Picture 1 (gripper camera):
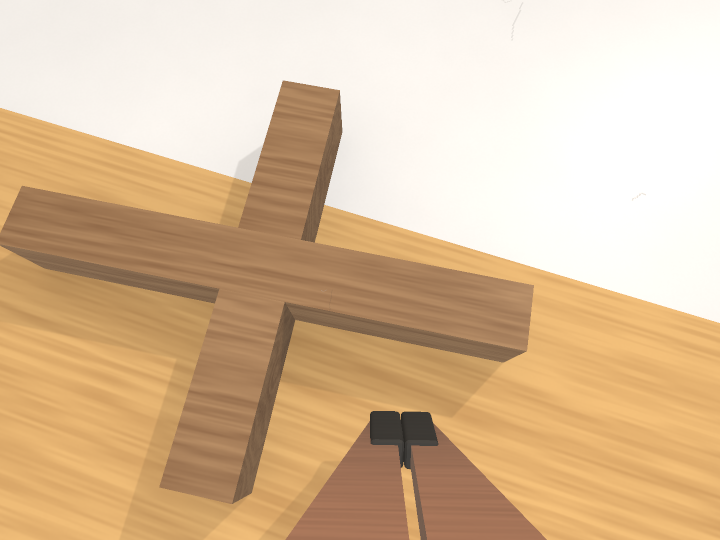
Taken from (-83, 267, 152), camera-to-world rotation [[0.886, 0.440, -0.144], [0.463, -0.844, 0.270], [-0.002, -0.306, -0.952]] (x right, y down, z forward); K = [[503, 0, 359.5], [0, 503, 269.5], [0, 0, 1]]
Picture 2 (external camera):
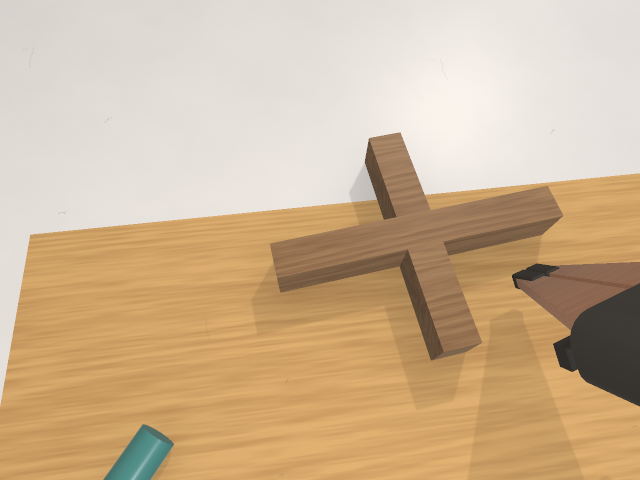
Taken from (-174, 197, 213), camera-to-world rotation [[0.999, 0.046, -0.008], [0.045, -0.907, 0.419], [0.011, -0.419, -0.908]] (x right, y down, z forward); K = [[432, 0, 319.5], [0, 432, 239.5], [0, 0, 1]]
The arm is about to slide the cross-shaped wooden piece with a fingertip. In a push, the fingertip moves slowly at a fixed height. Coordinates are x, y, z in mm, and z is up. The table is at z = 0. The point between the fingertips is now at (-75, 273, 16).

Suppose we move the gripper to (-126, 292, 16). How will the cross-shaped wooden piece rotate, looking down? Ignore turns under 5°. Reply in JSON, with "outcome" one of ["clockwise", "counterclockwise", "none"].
{"outcome": "none"}

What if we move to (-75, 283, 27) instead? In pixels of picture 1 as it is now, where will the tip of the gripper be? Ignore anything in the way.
(420, 386)

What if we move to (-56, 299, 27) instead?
(515, 364)
